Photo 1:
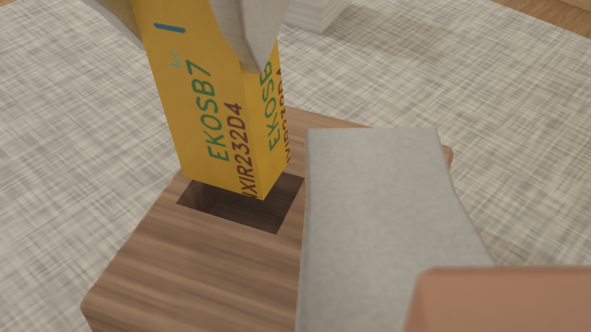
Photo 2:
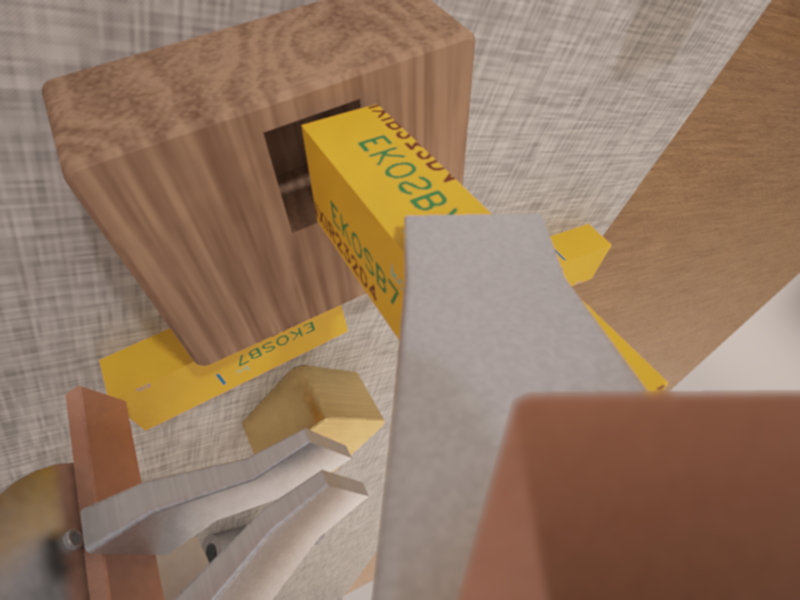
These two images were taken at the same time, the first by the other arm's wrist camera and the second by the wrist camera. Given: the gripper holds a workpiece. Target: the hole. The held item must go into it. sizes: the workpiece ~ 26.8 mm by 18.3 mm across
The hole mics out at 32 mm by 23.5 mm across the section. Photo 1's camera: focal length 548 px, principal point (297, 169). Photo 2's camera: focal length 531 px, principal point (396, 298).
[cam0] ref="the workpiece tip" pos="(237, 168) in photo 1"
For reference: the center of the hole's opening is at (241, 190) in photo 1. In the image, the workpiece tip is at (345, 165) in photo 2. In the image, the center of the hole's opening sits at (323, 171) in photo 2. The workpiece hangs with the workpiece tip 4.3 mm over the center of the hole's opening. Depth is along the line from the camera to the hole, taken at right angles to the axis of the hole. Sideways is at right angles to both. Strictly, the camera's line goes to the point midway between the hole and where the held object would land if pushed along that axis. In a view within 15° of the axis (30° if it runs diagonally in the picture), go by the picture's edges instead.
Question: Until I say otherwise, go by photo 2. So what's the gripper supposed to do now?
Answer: Tilt the workpiece's back end 5 degrees further from the camera, pivoting on its tip. Turn it 4 degrees anticlockwise, as seen from its back end. Shift the workpiece 5.1 mm to the left. Then guide it straight in.
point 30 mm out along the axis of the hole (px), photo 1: (234, 113)
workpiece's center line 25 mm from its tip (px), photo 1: (224, 102)
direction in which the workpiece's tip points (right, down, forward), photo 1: [0.07, 0.72, 0.69]
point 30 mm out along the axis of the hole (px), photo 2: (379, 251)
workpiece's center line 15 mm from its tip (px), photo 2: (373, 199)
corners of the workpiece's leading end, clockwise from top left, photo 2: (301, 124), (376, 103), (381, 198), (317, 221)
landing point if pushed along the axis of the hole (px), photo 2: (337, 155)
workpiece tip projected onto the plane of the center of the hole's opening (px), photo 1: (238, 178)
